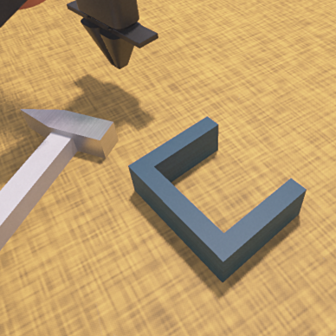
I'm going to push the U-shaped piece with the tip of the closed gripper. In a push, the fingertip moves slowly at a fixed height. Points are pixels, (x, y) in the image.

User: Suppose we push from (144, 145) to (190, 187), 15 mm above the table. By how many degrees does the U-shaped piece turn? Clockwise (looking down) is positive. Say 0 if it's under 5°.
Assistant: 0
